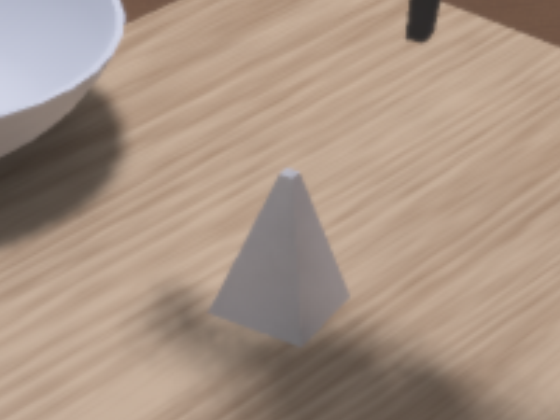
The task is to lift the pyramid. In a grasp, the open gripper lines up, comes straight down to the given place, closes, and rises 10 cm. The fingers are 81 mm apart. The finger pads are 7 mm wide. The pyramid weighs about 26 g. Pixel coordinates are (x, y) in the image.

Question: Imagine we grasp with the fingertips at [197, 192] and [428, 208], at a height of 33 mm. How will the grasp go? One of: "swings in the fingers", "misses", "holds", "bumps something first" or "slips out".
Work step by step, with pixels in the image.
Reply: Way in: clear.
Between the pads: nothing. They close 2 mm to the side of it.
Answer: misses
